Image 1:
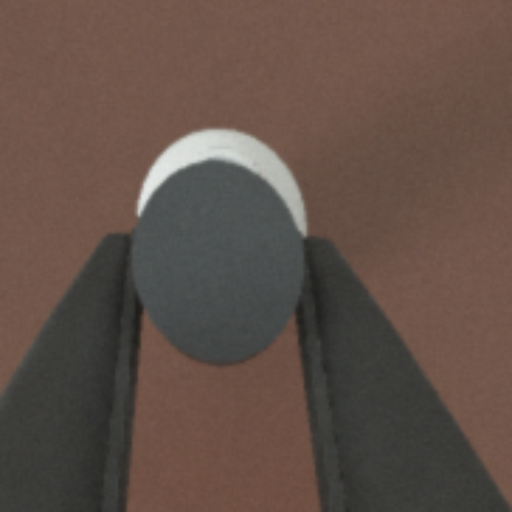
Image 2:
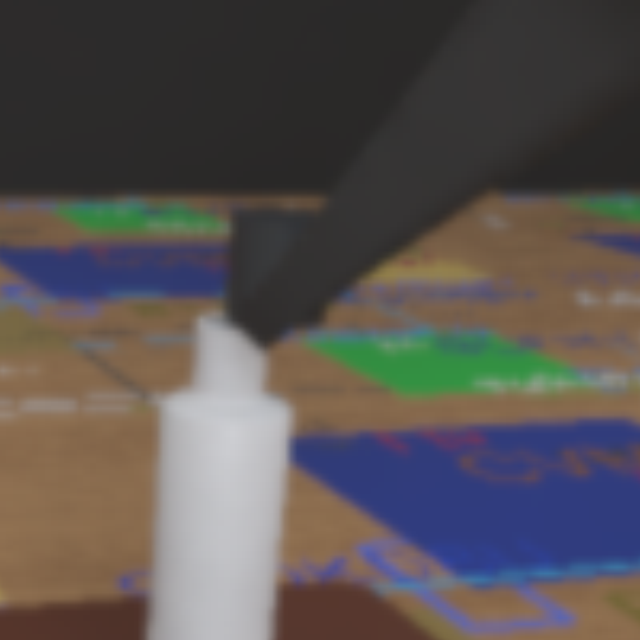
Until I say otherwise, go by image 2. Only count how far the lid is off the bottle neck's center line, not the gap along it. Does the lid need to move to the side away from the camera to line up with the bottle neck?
Yes

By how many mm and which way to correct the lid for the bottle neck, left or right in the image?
6.7 mm left

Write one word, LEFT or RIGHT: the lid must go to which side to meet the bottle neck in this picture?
LEFT
